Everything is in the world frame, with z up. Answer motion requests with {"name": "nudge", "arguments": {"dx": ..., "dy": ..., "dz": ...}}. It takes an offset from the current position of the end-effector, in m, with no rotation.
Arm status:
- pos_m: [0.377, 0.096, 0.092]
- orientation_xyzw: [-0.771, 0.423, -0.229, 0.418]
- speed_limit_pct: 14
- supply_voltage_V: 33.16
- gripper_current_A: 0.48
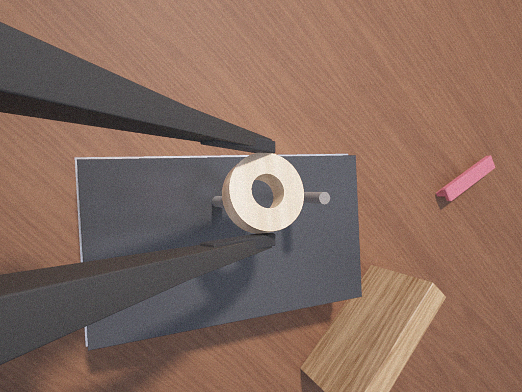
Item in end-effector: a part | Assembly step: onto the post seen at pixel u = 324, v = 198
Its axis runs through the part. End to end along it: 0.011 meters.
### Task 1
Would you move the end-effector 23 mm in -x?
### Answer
{"name": "nudge", "arguments": {"dx": -0.023, "dy": 0.000, "dz": 0.000}}

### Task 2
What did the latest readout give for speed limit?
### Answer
14%
